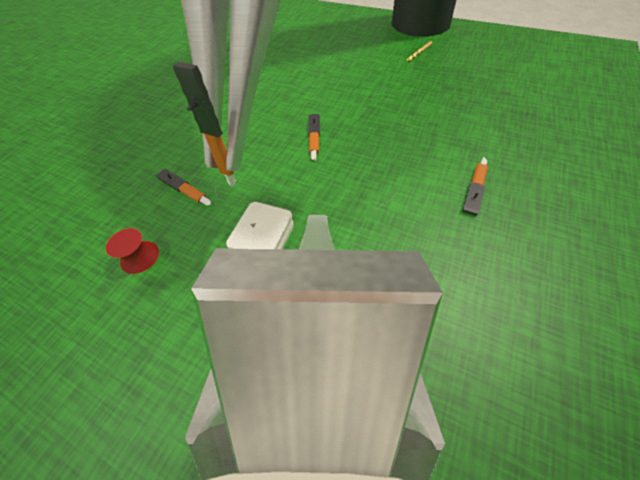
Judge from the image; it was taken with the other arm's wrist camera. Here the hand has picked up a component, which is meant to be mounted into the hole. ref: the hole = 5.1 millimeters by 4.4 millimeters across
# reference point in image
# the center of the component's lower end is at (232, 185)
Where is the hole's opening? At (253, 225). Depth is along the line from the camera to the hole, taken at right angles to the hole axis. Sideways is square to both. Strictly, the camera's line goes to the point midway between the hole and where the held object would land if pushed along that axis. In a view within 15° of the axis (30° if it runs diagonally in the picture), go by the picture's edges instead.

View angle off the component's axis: 51 deg
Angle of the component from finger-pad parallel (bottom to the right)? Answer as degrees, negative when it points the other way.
-1
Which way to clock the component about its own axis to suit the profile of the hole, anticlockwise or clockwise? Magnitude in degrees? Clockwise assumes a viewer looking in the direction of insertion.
Hard to tell from this view: probably between 12 deg clockwise and 34 deg anticlockwise. A closer look or another angle would help.
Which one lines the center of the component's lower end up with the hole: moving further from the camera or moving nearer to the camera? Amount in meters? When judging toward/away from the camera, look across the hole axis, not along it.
Further, 0.0034 m
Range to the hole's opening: 21.0 cm
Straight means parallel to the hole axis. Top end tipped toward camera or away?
away
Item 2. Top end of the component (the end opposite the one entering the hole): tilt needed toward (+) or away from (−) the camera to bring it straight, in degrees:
4°
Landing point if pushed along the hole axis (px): (250, 230)
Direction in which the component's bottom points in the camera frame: [0.07, 0.59, 0.81]
